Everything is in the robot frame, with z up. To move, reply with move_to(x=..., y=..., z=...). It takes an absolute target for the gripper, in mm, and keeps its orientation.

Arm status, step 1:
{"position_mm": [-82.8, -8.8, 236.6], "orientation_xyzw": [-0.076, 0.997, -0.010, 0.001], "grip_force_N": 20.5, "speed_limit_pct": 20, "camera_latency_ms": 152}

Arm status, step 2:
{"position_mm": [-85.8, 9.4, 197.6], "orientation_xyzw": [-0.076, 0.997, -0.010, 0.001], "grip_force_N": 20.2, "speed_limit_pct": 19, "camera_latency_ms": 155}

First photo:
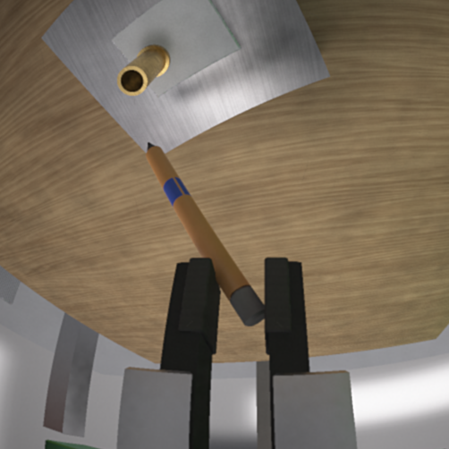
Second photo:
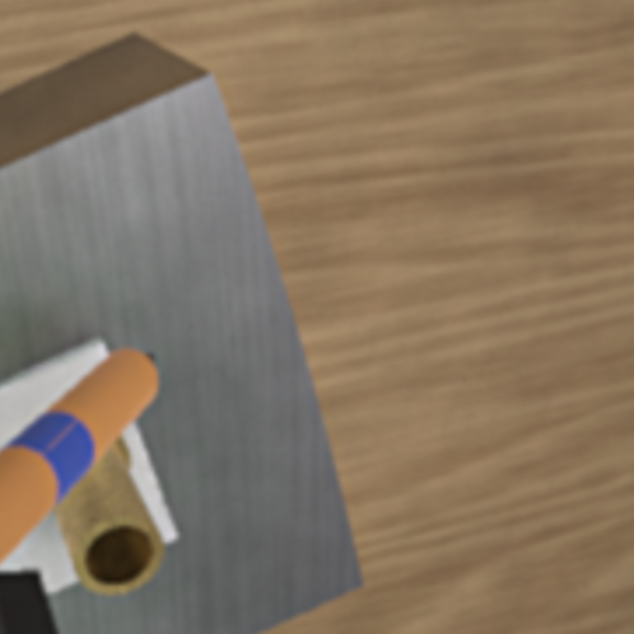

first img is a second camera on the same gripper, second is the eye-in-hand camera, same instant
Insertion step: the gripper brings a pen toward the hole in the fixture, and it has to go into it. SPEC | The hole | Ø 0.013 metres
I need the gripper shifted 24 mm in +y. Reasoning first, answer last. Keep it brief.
Now at [-85.8, 9.4, 197.6]
Move by [0.0, 24.0, 0.0]
x: -85.8 + 0.0 = -85.8
y: 9.4 + 24.0 = 33.4
z: 197.6 + 0.0 = 197.6
Answer: move_to(x=-85.8, y=33.4, z=197.6)
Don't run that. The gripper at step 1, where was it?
[-82.8, -8.8, 236.6]
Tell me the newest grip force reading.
20.2 N
